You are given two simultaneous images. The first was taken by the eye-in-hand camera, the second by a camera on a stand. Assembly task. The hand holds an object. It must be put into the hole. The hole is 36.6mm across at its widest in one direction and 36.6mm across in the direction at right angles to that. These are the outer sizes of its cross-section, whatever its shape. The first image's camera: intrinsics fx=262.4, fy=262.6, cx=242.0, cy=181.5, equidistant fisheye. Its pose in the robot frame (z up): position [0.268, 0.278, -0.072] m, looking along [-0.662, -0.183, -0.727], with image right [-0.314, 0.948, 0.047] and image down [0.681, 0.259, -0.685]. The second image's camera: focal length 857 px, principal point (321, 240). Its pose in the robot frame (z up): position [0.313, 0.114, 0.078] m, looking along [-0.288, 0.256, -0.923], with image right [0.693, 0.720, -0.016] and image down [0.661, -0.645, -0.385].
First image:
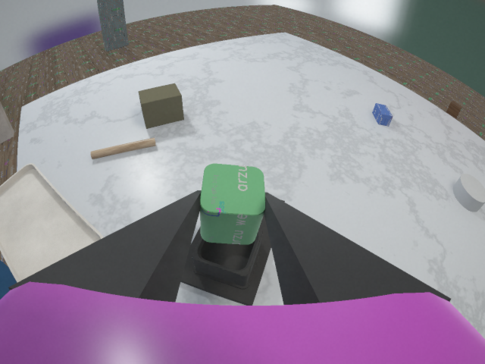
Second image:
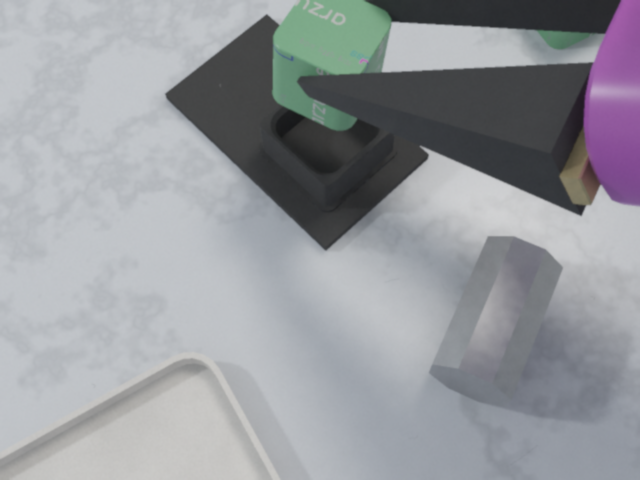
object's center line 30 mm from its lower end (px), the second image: (332, 37)

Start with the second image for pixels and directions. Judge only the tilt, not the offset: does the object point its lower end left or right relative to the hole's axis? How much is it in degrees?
left, 4°

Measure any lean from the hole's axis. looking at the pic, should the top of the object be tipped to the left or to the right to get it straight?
left
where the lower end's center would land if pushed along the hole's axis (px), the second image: (327, 124)

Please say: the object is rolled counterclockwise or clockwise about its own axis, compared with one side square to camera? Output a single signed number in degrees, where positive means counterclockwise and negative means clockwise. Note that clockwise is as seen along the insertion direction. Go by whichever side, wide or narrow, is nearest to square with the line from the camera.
-22
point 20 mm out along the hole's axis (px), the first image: (228, 229)
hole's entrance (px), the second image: (327, 124)
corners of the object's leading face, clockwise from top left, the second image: (308, 36), (386, 71), (346, 136), (266, 98)

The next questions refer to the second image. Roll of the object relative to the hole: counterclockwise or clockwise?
counterclockwise
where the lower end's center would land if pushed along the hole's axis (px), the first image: (228, 243)
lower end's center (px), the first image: (228, 220)

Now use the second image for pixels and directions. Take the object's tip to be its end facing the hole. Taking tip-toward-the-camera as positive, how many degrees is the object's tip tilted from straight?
3 degrees
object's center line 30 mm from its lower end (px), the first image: (232, 192)
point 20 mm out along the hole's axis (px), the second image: (327, 100)
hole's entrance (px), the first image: (228, 243)
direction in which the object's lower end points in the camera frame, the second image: [-0.06, 0.42, 0.90]
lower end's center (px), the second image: (327, 84)
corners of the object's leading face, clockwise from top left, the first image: (204, 196), (254, 200), (255, 245), (199, 241)
